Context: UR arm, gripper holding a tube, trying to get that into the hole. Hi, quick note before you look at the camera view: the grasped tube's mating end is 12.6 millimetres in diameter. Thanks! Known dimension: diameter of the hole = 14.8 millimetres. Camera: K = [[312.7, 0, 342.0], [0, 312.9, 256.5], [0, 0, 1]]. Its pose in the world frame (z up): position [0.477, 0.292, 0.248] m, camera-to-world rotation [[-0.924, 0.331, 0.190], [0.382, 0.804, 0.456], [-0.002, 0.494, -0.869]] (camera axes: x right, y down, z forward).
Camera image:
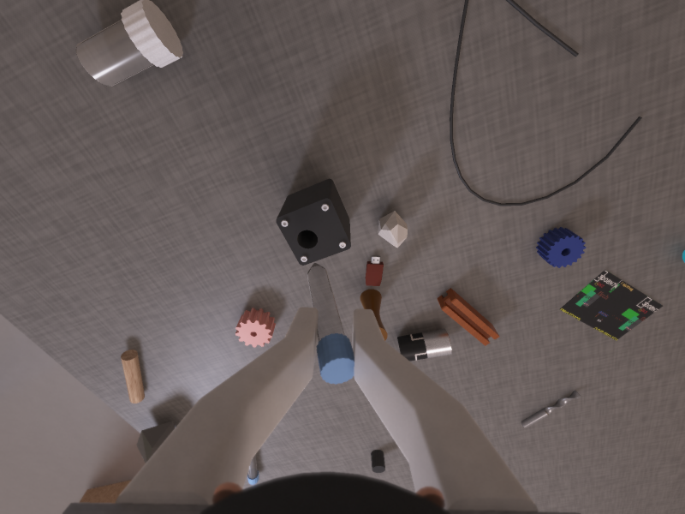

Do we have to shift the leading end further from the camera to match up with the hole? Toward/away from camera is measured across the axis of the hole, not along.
No

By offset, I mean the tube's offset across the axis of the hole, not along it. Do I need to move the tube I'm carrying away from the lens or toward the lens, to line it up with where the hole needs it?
I need to move it toward the lens.

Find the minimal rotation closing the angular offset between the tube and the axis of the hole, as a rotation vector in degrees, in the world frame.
[5, 10, 0]

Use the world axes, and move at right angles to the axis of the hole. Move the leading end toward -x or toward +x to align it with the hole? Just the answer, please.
+x

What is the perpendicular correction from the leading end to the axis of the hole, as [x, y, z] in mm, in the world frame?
[5.5, -6.5, 0.0]

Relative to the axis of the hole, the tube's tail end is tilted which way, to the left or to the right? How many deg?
Right, 11°

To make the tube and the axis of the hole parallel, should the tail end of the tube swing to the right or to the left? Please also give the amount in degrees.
Left, 11°

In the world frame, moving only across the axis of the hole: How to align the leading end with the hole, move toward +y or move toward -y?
-y
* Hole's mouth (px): (307, 239)
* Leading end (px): (315, 265)
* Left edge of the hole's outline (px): (297, 237)
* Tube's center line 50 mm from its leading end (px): (326, 316)
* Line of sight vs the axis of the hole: 27°
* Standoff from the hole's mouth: 28.8 mm
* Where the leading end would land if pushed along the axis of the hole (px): (318, 244)
